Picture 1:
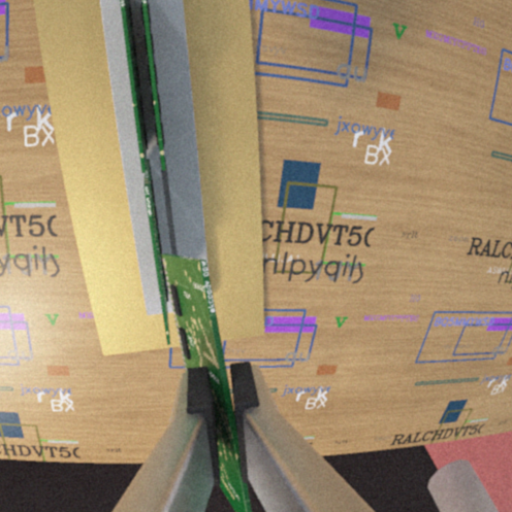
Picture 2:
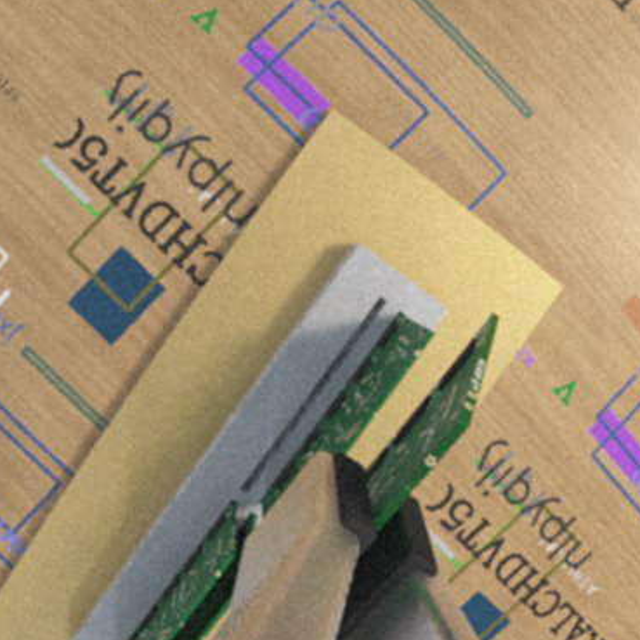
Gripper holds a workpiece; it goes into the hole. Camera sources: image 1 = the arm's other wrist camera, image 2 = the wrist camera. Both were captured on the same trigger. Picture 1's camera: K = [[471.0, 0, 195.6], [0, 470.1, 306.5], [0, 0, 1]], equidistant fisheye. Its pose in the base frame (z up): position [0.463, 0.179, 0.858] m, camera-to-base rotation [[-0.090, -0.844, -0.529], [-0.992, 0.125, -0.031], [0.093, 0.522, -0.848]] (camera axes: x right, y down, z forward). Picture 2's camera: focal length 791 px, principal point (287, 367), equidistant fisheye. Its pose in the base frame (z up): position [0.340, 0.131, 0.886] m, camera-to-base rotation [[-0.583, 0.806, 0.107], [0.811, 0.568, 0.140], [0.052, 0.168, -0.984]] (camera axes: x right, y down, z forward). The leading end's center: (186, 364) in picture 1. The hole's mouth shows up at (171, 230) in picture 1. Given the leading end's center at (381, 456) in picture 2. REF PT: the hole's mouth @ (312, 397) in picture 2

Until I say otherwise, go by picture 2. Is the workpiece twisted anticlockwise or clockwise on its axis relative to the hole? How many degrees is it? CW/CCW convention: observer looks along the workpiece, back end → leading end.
2° anticlockwise

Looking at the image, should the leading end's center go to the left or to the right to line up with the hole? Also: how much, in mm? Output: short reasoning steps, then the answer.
Leading end at (381, 456), hole at (312, 397)
Gap along the axis ≈ 97.0 mm
Pushed straight in, it lands at (331, 373)
Its miss has a component of 19.4 px to the right
Scale that way ≈ 3.05 px/mm
Offset = 19.4 / 3.05 = 6.4 mm
Answer: 6.4 mm left

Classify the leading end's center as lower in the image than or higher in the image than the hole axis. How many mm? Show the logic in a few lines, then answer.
Leading end at (381, 456), hole at (312, 397)
Gap along the axis ≈ 97.0 mm
Pushed straight in, it lands at (331, 373)
Its miss has a component of 23.0 px toward the top of the picture
Scale that way ≈ 3.0 px/mm
Offset = 23.0 / 3.0 = 7.7 mm
Answer: 7.7 mm higher

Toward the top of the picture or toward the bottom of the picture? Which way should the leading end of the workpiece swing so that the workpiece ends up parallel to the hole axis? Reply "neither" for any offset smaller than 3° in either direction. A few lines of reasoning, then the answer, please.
Leading end at (381, 456)
10 mm back along its center line: (370, 478)
If it were straight, that would be at (390, 470)
The difference has a component of 9.0 px toward the bottom of the picture
At about 4.87 px/mm, that's 9.0 / 4.87 = 1.8 mm
Its back end leans asin(1.8 / 10) = 10° that way, so its leading end points toward the top of the picture
Answer: Down

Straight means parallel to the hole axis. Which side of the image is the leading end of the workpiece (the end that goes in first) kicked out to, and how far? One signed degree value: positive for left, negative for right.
-22°

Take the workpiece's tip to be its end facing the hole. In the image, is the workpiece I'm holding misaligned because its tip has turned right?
Yes

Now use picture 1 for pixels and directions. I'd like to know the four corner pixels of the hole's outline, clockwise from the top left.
(159, 158), (165, 157), (182, 295), (177, 296)

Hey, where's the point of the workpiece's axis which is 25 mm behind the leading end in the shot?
(204, 385)

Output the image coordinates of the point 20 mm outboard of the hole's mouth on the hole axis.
(173, 246)

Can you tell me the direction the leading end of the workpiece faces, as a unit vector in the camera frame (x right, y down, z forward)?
[-0.24, -0.14, 0.96]

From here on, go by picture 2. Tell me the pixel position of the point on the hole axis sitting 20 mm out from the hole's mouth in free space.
(317, 410)

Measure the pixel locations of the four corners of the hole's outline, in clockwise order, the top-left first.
(379, 297), (386, 302), (247, 492), (240, 488)

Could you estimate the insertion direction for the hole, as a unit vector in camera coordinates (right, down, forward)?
[-0.05, -0.17, 0.98]

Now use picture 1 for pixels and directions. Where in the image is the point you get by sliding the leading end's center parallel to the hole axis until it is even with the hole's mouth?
(172, 248)

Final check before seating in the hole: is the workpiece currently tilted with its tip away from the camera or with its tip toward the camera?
It is tilted with its tip 22° away from the camera.

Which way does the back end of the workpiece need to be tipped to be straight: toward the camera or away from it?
The back end needs to be tipped away from the camera.
